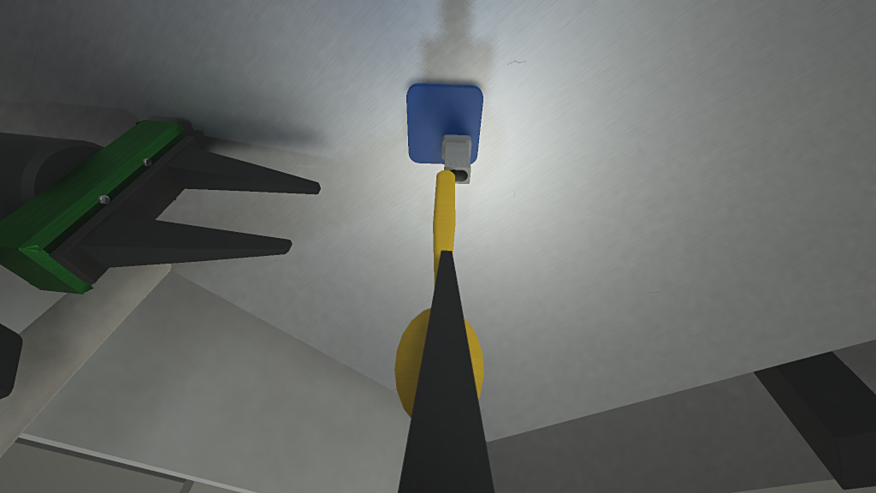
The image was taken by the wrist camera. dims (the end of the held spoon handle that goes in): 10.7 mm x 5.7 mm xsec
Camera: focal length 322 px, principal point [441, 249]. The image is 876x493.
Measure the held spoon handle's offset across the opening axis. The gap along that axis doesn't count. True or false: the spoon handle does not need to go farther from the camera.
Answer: False

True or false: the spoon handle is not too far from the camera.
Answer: True

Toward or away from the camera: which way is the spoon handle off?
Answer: Toward the camera

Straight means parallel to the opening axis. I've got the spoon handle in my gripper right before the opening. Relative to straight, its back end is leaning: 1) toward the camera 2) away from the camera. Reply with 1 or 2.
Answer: 2

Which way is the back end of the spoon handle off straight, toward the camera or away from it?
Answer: Away from the camera, by 3°.

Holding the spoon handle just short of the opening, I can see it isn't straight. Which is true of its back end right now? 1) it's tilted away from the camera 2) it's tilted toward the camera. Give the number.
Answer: 1

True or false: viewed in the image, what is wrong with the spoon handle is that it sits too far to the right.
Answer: False

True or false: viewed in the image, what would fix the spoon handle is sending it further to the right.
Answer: True

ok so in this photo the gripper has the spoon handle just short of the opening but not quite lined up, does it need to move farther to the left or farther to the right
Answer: farther to the right
